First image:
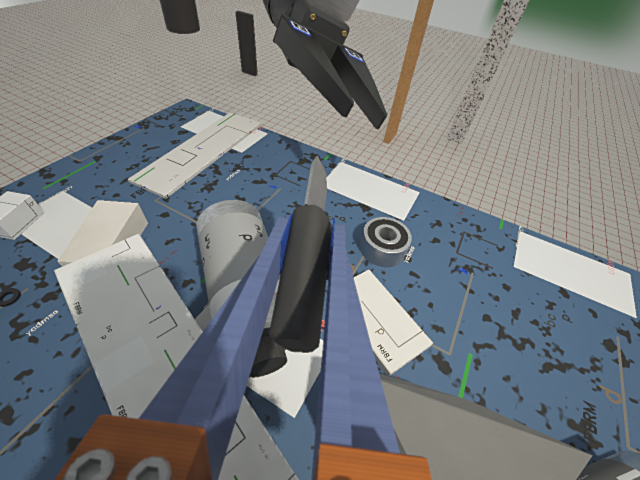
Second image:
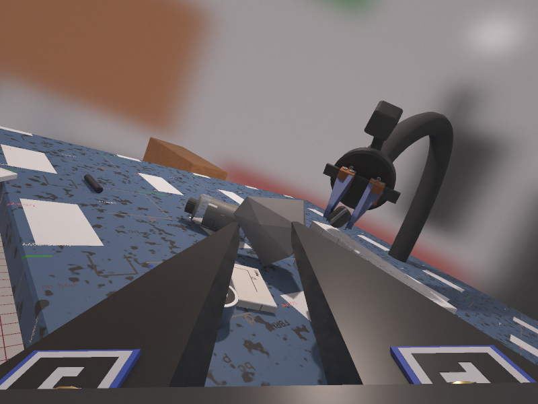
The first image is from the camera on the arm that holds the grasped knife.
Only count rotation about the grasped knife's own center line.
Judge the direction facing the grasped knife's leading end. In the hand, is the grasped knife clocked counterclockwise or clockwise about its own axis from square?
clockwise
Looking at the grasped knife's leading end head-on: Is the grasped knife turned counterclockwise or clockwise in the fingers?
clockwise
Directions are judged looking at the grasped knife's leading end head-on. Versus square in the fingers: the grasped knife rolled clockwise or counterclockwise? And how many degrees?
clockwise, 25°
